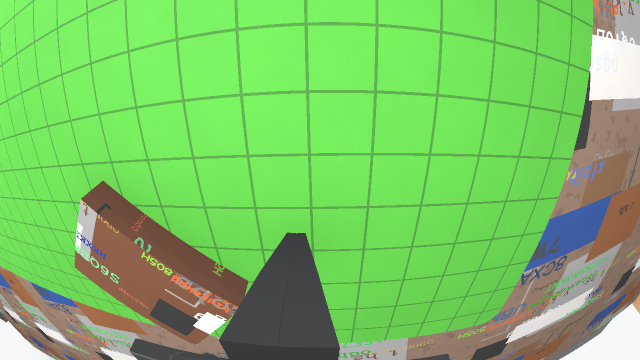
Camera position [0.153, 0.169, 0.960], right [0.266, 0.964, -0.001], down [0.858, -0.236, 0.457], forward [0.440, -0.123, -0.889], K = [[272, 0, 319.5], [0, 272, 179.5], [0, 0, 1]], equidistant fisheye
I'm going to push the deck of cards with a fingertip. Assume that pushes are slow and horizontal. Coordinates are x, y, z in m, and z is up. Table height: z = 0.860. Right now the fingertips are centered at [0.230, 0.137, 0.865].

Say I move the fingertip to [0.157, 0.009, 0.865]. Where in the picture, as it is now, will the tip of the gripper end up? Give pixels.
[57, 174]

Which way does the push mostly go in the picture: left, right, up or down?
left

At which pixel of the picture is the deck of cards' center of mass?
[149, 276]

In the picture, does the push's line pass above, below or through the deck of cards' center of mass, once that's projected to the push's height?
Above it

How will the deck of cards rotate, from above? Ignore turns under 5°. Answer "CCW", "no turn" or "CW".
CCW
